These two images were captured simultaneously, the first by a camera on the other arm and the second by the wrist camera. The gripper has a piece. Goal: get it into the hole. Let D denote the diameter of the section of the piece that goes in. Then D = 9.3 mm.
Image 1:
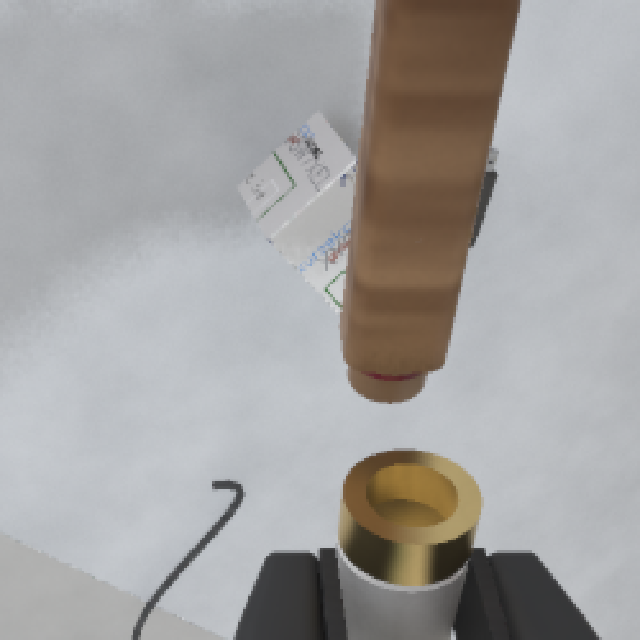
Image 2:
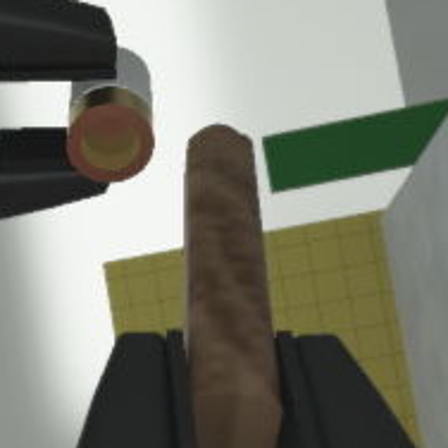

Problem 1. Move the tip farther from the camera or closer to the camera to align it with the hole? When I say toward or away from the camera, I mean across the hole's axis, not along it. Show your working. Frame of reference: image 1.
Image 1: tip at (385, 379), hole at (412, 494)
Image 2: tip at (217, 147), hole at (110, 144)
Let g be the gap along the axis, d the offset away from image 1's camera, and s the offset to the right in image 1
s ≈ -4.9 mm
In image 1 it looks 13.0 mm out along the axis: 0.74 g + 0.67 d + 0.02 s = 13.0
In image 2 it looks 18.0 mm across the axis (right is positive): 0.97 d - 0.23 s = 18.0
Solving: g = 2.0 mm, d = 17.4 mm
Answer: Closer
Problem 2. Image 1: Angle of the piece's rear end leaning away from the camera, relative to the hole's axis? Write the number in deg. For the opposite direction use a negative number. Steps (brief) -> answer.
Tip at (385, 379)
30 mm back along its center line: (424, 138)
If it were straight, that would be at (419, 131)
The difference has a component of 6.3 px closer to the camera
At about 4.63 px/mm, that's 6.3 / 4.63 = 1.4 mm
Its rear end leans asin(1.4 / 30) = 3° that way, so its tip points farther from the camera
Answer: -3
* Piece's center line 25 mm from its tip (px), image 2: (221, 231)
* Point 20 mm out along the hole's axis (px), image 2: (109, 208)
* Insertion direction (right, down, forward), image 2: [0.03, -0.65, 0.76]
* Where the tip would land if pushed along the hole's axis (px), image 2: (216, 141)
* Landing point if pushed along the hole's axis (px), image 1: (384, 392)
